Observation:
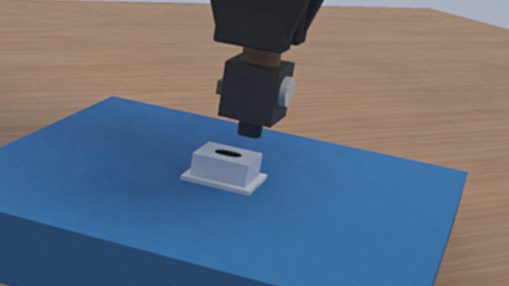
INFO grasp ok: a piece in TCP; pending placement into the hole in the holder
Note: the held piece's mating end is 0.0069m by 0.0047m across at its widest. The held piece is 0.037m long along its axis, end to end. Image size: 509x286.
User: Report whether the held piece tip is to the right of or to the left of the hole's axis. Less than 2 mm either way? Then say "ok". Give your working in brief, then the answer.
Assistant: Bottom at (249, 135), hole at (228, 153)
Gap along the axis ≈ 6.4 mm
Pushed straight in, it lands at (245, 157)
Its miss has a component of 17.5 px right
Scale that way ≈ 3.55 px/mm
Offset = 17.5 / 3.55 = 4.9 mm
Answer: Right

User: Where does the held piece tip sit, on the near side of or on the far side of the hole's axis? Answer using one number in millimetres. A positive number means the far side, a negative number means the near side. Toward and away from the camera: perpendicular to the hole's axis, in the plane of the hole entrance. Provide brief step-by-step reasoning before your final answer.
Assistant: Bottom at (249, 135), hole at (228, 153)
Gap along the axis ≈ 6.4 mm
Pushed straight in, it lands at (245, 157)
Its miss has a component of 1.3 px to the near side
Scale that way ≈ 1.03 px/mm
Offset = 1.3 / 1.03 = 1.3 mm
Answer: -1.3

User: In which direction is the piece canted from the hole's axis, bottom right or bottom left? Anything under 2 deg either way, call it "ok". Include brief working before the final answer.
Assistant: Bottom at (249, 135)
20 mm back along its center line: (260, 63)
If it were straight, that would be at (261, 63)
The difference has a component of 0.8 px left
At about 3.73 px/mm, that's 0.8 / 3.73 = 0.2 mm
Its top leans asin(0.2 / 20) = 1° that way, so its bottom points right
Answer: ok

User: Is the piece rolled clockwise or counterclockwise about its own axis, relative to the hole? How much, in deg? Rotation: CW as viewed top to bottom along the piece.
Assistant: Clockwise, 3 deg

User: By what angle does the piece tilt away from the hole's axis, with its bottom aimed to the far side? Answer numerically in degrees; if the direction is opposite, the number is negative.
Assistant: 2

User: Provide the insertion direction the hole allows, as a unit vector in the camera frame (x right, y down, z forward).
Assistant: [-0.11, 0.89, 0.44]

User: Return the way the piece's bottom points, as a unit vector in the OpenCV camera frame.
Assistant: [-0.09, 0.88, 0.47]

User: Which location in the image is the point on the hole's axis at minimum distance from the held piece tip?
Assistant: (231, 131)
